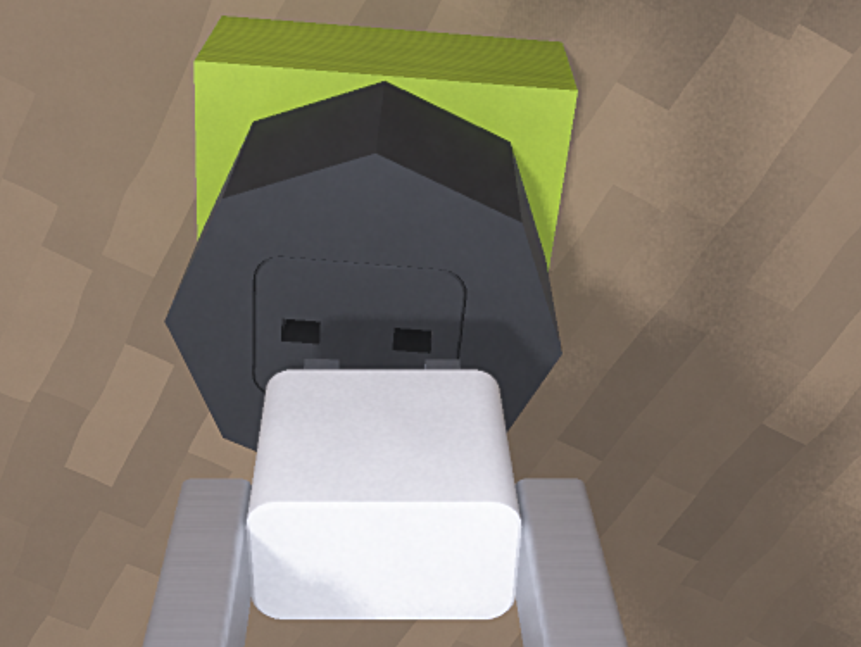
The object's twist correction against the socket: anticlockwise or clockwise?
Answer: The twist correction is clockwise.

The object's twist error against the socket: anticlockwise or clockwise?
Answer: The twist error is anticlockwise.

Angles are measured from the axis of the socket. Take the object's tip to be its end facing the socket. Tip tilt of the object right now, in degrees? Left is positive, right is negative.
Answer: +3°

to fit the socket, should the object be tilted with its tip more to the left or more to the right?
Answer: right

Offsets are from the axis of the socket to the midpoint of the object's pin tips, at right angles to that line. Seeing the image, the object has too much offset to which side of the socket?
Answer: The right

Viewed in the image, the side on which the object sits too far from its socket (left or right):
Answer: Right

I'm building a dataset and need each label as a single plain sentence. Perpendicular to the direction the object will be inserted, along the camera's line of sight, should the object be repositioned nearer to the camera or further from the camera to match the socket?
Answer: It should be repositioned further from the camera.
